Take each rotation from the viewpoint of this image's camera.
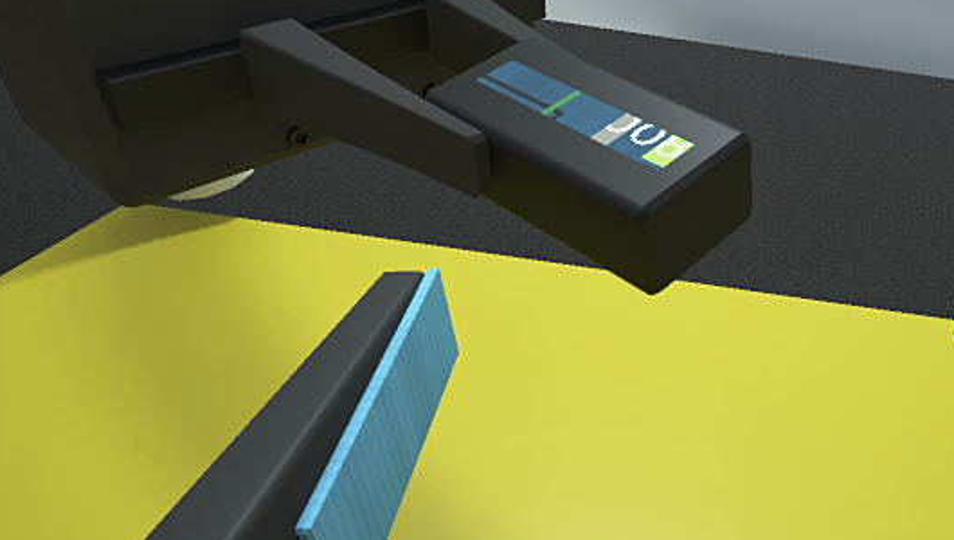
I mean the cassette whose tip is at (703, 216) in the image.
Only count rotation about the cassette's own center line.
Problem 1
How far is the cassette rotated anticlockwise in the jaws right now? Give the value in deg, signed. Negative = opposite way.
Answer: 11
